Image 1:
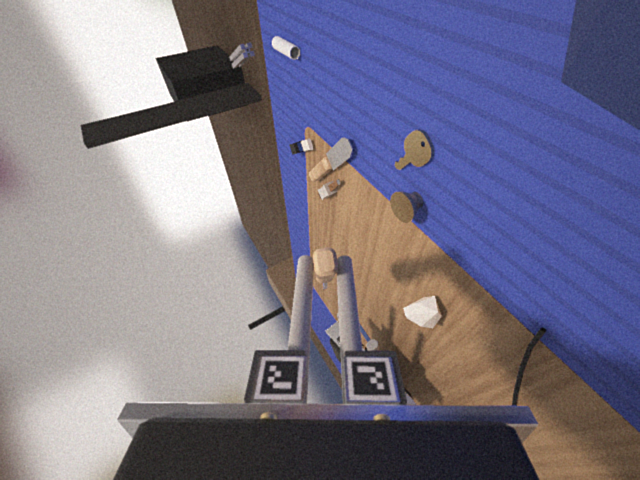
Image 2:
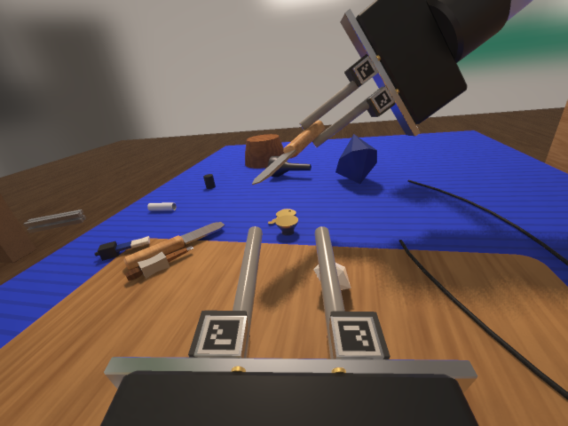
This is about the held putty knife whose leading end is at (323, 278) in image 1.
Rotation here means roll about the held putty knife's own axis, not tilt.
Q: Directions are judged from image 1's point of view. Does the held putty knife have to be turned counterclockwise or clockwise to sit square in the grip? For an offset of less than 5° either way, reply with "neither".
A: Clockwise
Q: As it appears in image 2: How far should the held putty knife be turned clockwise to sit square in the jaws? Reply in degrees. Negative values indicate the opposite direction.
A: -8
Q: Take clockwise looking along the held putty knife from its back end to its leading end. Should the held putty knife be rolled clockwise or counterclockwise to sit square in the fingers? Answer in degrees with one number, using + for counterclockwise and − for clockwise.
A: -8
